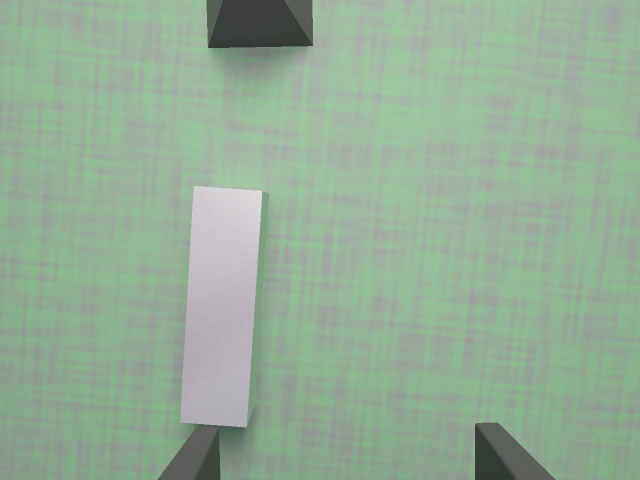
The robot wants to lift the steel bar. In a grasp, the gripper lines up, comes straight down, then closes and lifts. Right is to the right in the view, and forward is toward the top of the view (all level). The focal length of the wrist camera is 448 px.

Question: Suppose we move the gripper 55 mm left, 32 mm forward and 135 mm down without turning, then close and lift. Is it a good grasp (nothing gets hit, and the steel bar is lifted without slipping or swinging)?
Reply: Yes
